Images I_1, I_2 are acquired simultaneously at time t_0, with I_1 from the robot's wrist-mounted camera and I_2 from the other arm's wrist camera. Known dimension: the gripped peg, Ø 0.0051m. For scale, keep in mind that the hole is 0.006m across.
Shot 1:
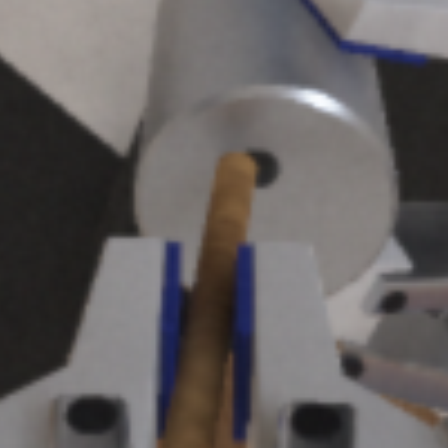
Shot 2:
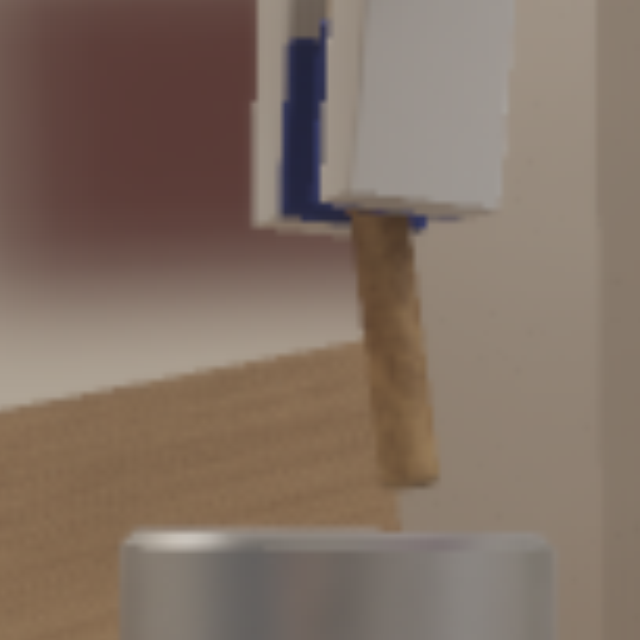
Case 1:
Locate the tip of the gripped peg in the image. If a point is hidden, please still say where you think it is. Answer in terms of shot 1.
(237, 165)

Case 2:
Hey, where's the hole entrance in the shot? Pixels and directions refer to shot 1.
(256, 168)

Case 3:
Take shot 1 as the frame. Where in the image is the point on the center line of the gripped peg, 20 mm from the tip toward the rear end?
(218, 271)

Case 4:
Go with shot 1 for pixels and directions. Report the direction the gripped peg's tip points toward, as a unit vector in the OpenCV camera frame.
[0.11, -0.45, 0.89]

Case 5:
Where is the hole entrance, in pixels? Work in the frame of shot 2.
(393, 532)

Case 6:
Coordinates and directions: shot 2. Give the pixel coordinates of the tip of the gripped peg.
(410, 487)

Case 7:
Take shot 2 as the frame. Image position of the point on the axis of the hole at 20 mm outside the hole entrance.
(394, 289)

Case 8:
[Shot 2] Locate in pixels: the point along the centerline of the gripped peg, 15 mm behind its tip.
(390, 312)

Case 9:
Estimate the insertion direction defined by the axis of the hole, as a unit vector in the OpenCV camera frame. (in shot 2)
[-0.01, 0.99, -0.13]

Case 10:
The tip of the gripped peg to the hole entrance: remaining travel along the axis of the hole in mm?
4 mm

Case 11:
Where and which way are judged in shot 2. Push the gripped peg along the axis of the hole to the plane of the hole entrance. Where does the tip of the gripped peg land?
(410, 532)

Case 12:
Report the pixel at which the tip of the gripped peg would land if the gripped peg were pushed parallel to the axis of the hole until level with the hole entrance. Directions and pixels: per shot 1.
(237, 149)

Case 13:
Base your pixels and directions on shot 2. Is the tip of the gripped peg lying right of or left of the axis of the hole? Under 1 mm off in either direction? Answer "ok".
right

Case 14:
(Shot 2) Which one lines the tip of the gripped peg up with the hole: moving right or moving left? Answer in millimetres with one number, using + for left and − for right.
1

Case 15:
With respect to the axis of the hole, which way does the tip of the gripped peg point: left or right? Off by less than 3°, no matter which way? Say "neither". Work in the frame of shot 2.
right

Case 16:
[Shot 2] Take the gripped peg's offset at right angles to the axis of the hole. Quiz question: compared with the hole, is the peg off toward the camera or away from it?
Away from it

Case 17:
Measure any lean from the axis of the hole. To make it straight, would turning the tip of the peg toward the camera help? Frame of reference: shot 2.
No

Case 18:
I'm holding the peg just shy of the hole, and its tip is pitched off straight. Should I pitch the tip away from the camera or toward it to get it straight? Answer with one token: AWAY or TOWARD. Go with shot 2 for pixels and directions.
AWAY
